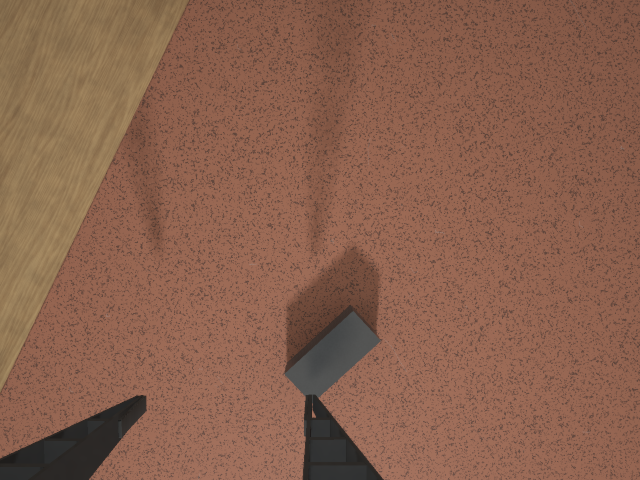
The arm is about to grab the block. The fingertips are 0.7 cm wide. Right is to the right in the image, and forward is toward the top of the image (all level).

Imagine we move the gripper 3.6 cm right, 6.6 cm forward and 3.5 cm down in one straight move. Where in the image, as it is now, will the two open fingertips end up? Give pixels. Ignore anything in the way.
(239, 254) and (370, 254)

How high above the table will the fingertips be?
-0.5 cm

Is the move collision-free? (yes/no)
no

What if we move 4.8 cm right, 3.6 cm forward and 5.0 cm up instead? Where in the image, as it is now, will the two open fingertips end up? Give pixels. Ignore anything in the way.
(218, 373) and (452, 372)
